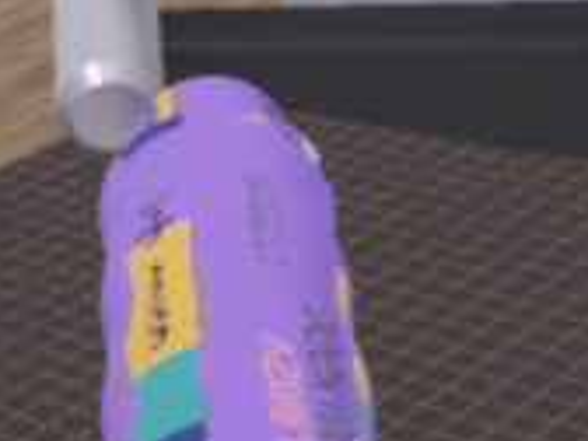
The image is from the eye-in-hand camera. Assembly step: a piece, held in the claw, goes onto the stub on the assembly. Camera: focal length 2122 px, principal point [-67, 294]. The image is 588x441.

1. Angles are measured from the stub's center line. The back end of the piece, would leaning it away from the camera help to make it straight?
Yes

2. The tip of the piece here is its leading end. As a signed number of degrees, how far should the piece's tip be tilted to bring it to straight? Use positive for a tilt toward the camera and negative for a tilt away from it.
+6°

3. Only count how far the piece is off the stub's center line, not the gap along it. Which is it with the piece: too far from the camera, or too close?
Too far from the camera, 1.8 mm.

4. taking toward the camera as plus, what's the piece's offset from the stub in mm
-1.8 mm
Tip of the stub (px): [110, 115]
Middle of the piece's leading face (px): [209, 145]
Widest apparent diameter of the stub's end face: 80 px
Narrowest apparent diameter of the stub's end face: 66 px
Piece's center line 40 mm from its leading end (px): [232, 372]
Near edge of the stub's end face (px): [107, 82]
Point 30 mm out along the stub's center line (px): [119, 298]
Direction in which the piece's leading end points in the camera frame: [0.06, -0.54, 0.84]
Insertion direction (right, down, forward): [0.04, -0.62, 0.78]
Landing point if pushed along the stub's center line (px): [206, 121]
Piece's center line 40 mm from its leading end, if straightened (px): [238, 408]
